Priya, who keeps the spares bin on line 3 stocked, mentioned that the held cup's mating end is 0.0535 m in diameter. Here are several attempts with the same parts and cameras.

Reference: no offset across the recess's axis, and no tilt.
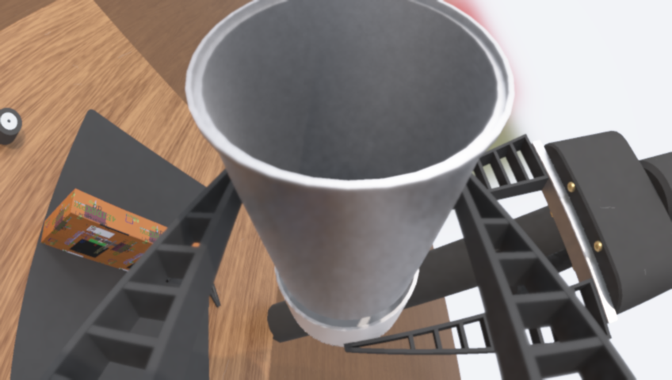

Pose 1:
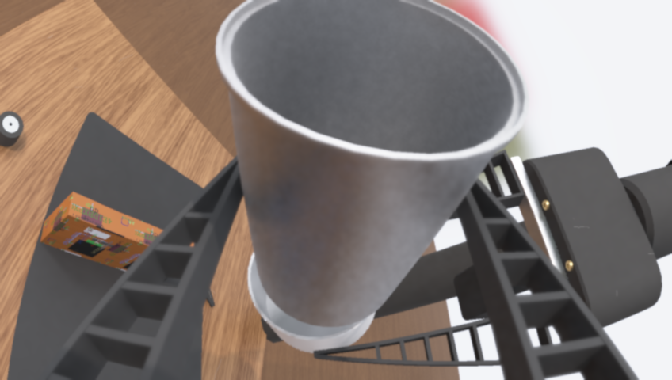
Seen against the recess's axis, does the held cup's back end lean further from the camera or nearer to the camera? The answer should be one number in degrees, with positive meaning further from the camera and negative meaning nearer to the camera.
3
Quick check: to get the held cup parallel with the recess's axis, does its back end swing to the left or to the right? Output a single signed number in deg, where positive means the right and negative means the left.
-9
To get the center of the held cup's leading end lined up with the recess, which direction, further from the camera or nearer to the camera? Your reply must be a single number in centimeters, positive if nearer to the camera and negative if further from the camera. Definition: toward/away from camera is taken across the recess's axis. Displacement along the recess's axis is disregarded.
-0.23
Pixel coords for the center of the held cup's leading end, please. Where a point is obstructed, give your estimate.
x=327, y=259
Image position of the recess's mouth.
x=315, y=272
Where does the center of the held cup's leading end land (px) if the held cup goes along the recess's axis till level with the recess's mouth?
x=329, y=275

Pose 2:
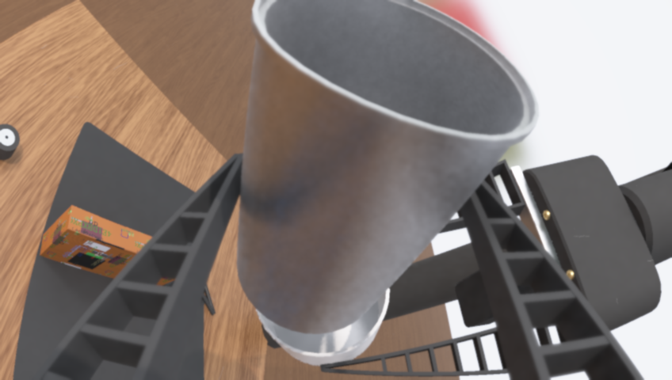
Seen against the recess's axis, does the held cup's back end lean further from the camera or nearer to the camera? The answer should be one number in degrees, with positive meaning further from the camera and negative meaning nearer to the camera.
5
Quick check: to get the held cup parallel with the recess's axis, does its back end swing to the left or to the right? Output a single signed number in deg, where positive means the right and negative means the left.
-18
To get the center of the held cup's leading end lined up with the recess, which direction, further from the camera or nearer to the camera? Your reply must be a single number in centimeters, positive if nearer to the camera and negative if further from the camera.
0.17
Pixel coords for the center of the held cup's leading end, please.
x=309, y=265
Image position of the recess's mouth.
x=320, y=288
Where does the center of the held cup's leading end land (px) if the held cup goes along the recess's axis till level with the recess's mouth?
x=314, y=286
